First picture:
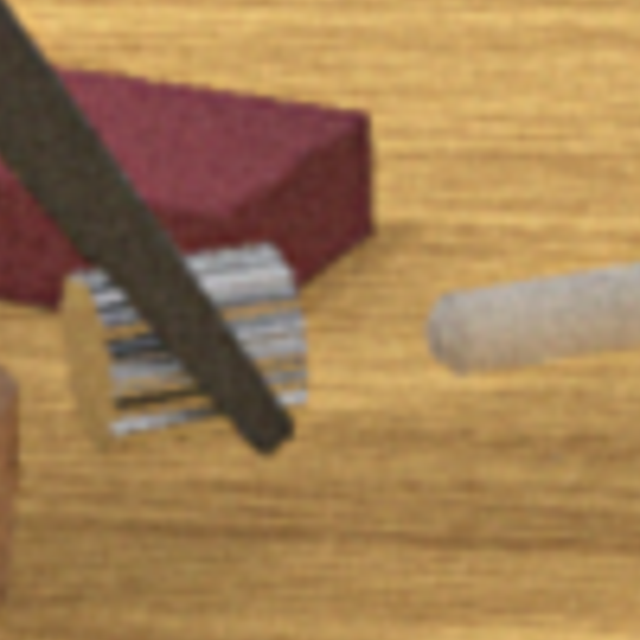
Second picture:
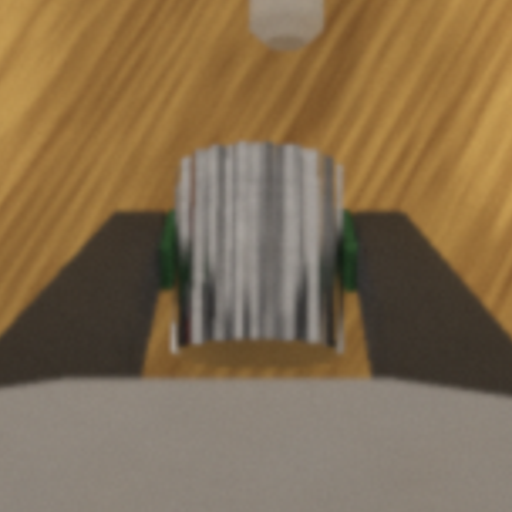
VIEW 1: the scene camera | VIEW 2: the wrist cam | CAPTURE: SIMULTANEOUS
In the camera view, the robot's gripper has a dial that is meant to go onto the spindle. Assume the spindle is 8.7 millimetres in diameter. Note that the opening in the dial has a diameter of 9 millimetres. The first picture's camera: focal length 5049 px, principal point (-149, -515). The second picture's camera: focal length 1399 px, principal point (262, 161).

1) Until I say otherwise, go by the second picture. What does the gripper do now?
Shift the dial 0.0031 m to the right and 0.0021 m further from the camera. Then slide it straight on.
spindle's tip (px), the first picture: (434, 338)
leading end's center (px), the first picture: (278, 332)
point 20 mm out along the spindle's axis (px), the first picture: (253, 367)
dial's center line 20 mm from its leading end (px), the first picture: (95, 362)
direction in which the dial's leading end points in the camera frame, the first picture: [0.96, -0.11, 0.24]
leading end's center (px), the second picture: (259, 168)
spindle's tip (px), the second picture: (286, 43)
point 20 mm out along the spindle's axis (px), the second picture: (286, 207)
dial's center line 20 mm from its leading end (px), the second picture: (258, 345)
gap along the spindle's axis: 0.0161 m
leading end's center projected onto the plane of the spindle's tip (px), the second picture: (259, 36)
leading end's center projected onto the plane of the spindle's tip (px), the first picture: (422, 309)
